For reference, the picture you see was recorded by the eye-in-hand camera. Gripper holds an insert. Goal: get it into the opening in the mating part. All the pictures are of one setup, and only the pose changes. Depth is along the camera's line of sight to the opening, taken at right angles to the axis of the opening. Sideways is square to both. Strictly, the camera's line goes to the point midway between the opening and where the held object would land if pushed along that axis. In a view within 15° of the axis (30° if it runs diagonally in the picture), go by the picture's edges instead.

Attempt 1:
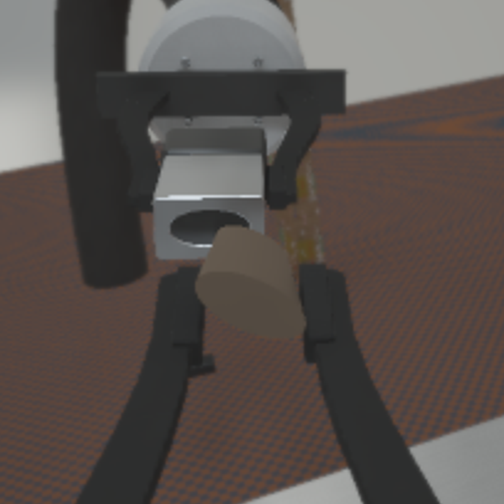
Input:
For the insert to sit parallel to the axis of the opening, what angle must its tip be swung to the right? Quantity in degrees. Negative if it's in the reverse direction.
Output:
-2
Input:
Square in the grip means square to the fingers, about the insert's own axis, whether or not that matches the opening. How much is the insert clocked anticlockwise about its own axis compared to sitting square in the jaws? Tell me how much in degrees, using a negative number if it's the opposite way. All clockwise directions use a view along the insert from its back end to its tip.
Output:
-25
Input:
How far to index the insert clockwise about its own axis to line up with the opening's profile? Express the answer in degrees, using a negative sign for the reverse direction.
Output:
-25

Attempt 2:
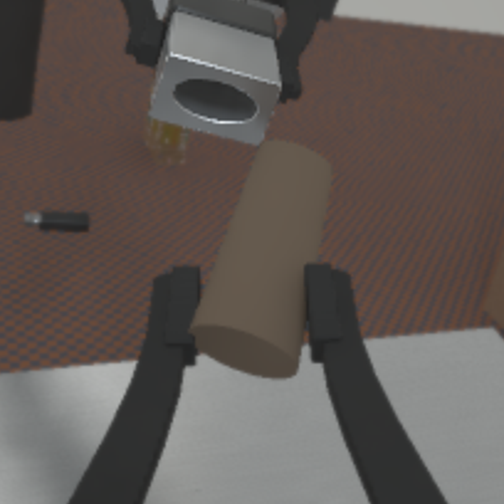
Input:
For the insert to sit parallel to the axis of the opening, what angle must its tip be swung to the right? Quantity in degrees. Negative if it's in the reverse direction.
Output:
-12
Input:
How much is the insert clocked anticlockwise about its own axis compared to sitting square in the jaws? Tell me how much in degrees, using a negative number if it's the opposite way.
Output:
-19
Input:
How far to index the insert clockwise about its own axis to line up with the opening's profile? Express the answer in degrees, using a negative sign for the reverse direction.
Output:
0

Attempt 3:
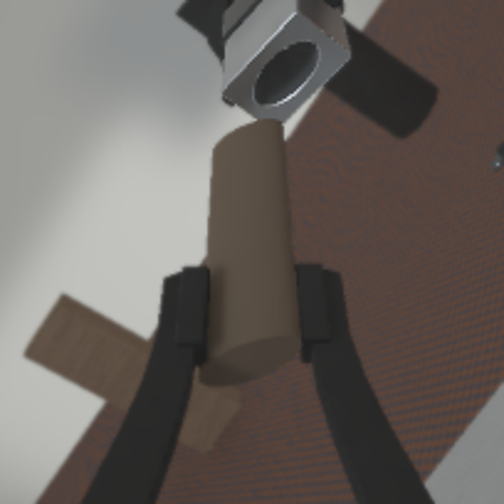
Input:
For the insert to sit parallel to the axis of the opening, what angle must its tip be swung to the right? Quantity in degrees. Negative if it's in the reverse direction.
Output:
+1
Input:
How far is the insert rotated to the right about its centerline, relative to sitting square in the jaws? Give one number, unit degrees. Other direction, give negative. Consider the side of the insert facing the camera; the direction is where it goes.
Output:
-29
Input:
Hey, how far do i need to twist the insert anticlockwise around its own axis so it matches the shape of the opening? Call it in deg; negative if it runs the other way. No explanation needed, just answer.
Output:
+20

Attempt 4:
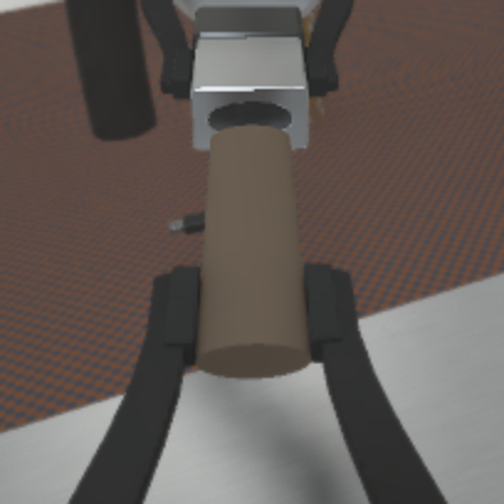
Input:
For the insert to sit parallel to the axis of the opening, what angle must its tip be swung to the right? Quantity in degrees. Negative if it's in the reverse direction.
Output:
0
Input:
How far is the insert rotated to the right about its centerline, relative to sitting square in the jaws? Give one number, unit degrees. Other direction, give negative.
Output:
0
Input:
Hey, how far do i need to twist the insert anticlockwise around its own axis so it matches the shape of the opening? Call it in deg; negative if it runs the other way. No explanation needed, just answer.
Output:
0

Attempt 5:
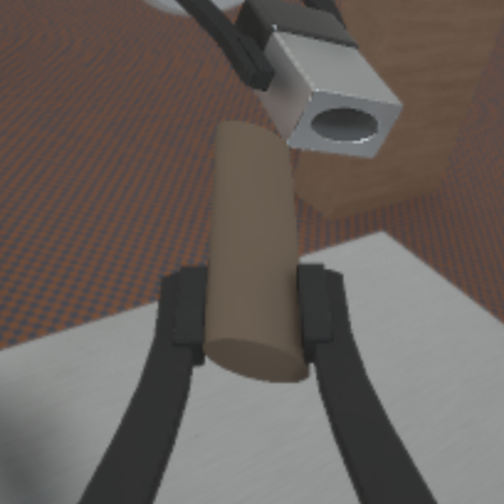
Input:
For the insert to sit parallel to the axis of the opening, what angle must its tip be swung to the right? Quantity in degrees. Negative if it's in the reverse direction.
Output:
-14
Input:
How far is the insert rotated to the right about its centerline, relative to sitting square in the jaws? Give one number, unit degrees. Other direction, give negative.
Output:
+25
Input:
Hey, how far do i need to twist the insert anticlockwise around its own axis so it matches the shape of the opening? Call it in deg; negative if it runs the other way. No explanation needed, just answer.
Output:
+2

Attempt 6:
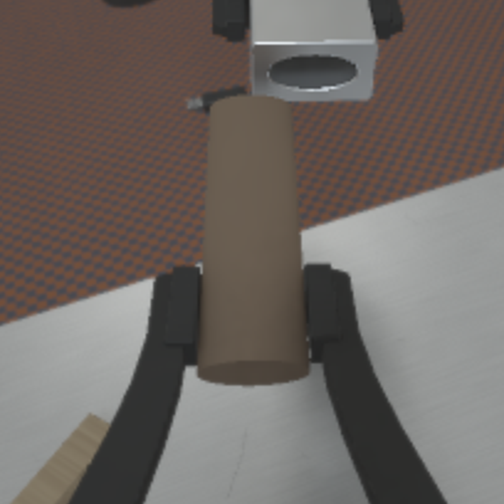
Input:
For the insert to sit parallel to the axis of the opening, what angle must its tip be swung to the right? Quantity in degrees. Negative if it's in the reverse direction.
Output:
0
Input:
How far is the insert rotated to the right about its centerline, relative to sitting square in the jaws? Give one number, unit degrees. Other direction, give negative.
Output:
0
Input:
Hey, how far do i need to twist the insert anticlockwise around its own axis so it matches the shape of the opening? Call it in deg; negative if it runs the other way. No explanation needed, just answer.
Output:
0

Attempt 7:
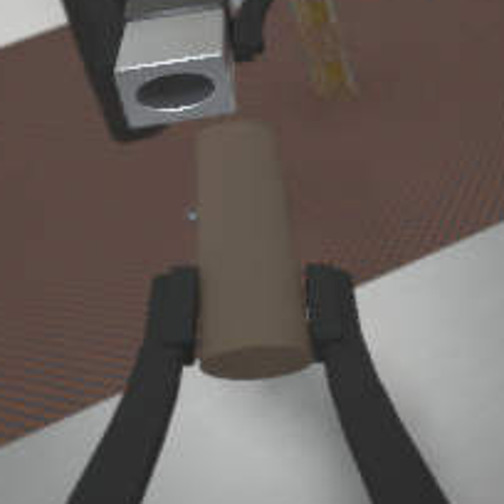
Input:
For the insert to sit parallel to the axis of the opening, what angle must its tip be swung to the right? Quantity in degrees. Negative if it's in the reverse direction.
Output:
+2
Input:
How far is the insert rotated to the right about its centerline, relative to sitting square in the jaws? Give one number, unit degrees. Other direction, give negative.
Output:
0
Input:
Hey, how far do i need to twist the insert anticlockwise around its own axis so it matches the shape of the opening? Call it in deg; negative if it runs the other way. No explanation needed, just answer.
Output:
+9

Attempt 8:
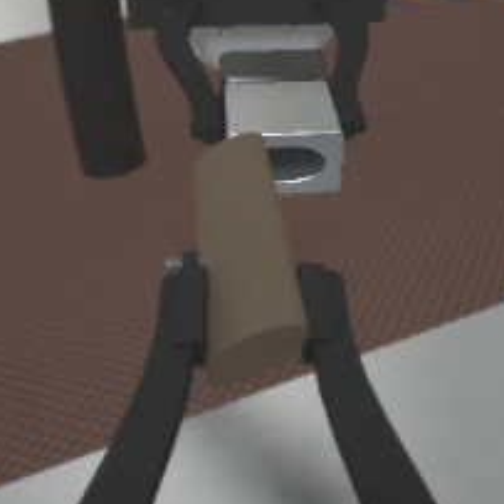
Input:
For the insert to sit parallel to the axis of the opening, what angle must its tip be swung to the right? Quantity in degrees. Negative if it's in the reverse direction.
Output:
+3
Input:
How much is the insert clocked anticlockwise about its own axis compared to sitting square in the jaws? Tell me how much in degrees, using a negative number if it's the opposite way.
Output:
+29
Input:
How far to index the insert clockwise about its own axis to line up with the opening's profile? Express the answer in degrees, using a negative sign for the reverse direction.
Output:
+29
